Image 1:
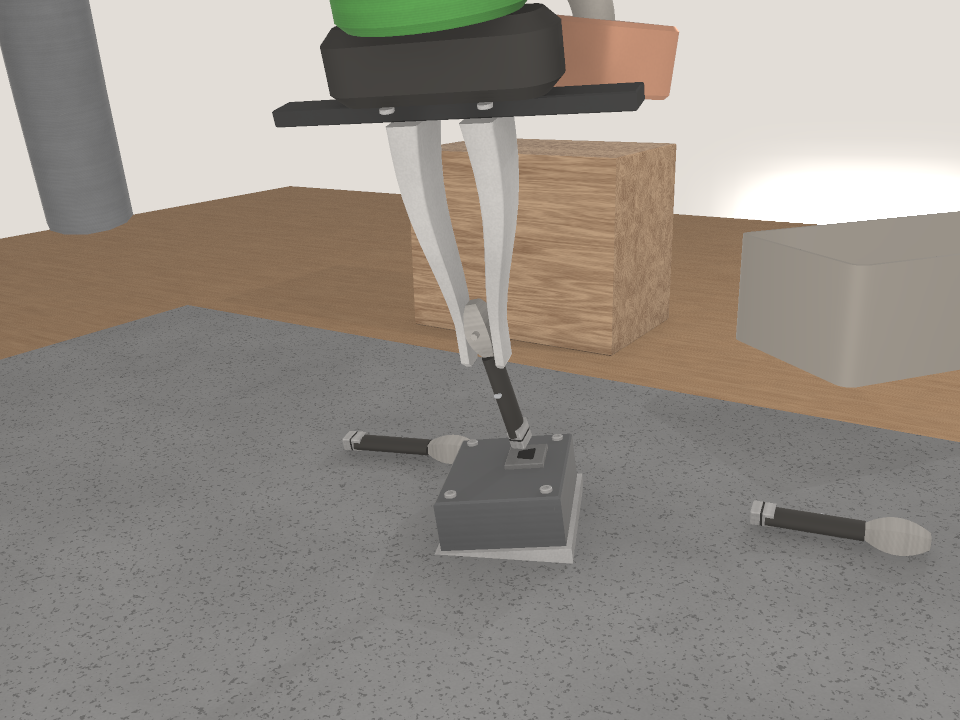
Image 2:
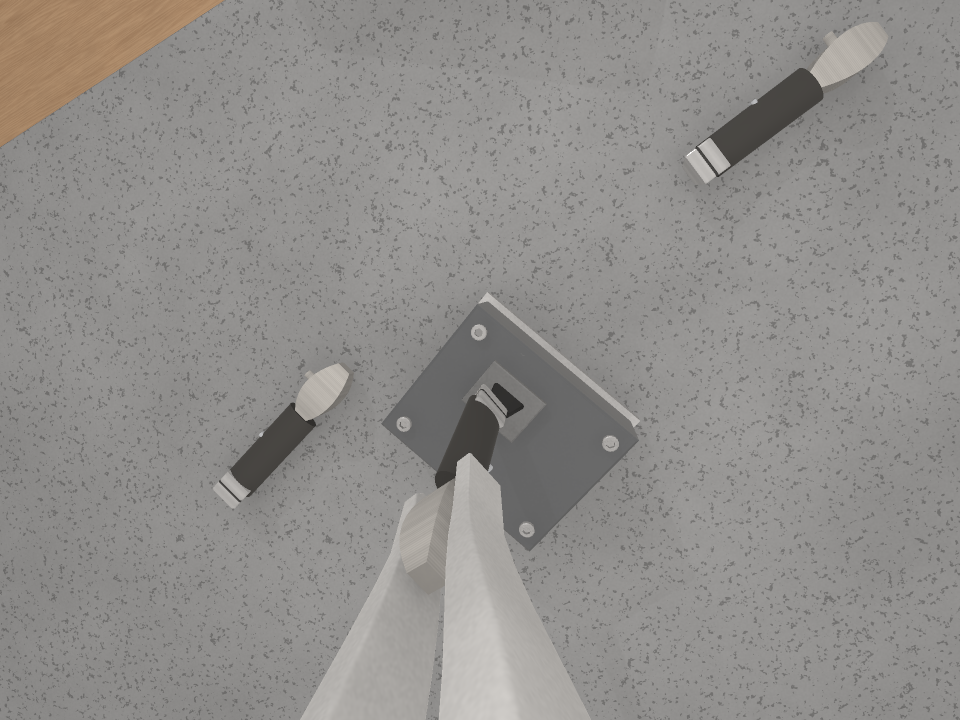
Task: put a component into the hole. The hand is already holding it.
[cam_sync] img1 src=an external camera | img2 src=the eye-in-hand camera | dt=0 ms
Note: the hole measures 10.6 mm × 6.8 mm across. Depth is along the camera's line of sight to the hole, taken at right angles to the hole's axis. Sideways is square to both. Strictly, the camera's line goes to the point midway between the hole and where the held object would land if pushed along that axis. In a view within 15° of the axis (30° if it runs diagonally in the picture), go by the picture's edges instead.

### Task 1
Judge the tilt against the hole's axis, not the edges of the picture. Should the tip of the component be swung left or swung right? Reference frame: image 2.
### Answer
It should be swung right.
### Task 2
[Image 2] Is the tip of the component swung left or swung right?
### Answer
It's swung left.
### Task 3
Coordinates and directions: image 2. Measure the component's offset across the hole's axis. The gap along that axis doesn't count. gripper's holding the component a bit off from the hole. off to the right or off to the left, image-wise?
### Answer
to the left
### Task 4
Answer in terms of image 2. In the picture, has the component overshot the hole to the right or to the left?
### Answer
It has overshot to the left.
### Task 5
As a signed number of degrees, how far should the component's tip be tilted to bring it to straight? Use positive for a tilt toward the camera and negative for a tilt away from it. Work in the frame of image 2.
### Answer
-10°
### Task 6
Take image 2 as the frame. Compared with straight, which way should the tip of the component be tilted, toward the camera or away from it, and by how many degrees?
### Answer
Away from the camera, 10°
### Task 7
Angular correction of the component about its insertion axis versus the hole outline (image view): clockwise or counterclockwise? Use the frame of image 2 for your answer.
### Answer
counterclockwise
